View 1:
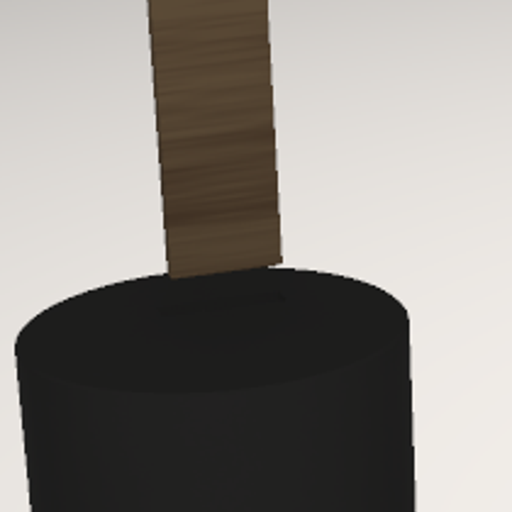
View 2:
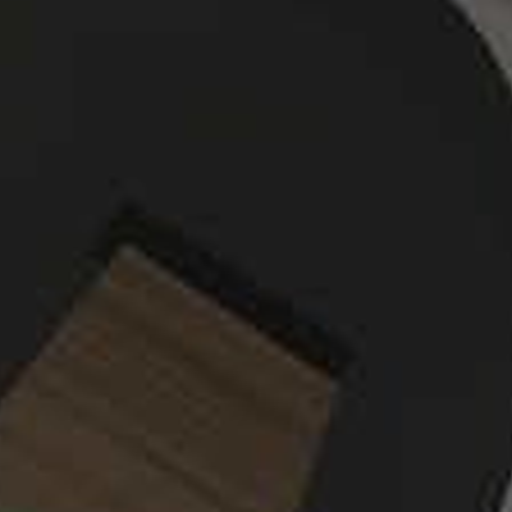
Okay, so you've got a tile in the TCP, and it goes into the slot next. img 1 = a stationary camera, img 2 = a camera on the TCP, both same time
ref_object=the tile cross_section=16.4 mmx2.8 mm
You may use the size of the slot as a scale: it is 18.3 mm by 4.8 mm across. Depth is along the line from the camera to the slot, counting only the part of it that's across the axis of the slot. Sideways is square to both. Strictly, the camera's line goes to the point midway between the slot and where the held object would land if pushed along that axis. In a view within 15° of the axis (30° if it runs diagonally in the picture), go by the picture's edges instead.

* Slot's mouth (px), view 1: (221, 303)
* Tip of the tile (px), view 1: (224, 269)
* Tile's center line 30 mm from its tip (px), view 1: (211, 64)
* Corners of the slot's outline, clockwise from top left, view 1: (156, 307), (279, 290), (286, 300), (162, 317)
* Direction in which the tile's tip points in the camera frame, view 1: [0.09, 0.91, 0.40]
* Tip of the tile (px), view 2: (220, 331)
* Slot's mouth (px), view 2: (221, 302)
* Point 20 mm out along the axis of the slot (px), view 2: (171, 393)
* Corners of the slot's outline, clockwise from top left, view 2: (124, 195), (358, 350), (317, 407), (87, 254)
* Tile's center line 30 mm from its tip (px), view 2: (135, 489)
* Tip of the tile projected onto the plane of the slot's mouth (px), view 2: (231, 310)
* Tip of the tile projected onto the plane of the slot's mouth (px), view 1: (227, 303)
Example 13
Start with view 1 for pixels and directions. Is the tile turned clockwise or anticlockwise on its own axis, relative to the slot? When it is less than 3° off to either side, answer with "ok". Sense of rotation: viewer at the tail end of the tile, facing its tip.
ok
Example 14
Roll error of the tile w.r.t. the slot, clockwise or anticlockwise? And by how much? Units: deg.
0.0°
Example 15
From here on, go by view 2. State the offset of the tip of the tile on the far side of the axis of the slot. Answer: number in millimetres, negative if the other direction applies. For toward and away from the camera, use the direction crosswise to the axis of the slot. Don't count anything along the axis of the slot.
0.2
